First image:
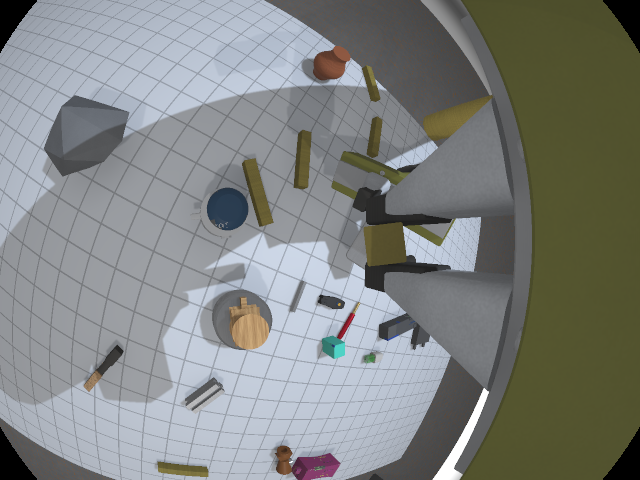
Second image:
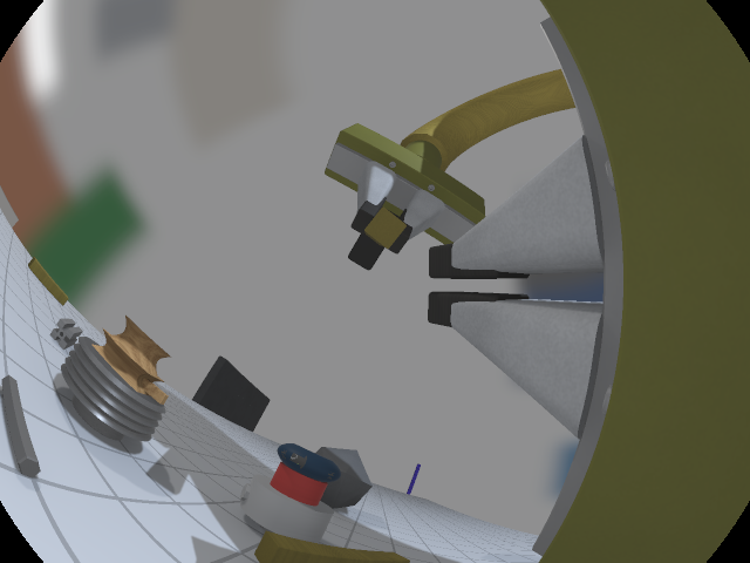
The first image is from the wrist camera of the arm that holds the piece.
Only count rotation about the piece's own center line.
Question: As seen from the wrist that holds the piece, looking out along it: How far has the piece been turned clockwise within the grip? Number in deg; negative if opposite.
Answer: -8
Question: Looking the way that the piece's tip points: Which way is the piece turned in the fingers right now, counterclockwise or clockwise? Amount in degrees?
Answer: Counterclockwise, 8 degrees
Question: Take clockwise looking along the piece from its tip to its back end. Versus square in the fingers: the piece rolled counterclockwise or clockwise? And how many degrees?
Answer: Clockwise, 8 degrees
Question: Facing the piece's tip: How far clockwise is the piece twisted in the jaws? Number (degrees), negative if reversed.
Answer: 8
